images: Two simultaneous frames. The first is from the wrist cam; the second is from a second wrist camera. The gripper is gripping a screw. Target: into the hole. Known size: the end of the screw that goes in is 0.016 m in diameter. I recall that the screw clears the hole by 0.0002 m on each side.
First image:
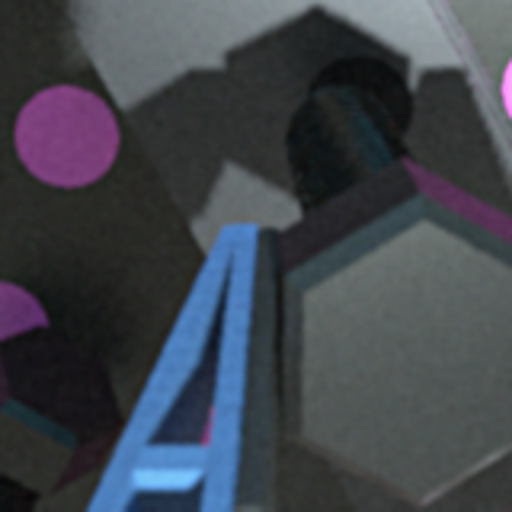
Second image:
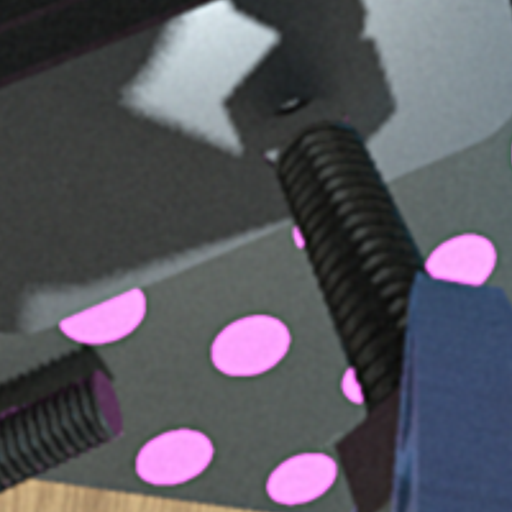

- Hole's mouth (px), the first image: [359, 107]
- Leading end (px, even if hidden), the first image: [338, 138]
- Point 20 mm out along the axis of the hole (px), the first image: [361, 166]
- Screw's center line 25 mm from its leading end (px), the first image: [364, 206]
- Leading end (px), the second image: [318, 153]
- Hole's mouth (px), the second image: [305, 137]
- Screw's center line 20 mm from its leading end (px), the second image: [359, 245]
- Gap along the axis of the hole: 9 mm
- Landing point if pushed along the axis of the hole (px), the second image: [304, 122]
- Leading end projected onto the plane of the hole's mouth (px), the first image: [339, 112]
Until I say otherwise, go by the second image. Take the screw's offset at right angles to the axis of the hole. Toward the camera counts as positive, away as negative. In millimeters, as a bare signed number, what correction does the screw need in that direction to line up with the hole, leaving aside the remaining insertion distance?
-3
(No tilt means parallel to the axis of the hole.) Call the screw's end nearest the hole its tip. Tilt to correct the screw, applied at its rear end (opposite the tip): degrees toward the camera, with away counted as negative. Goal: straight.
9°
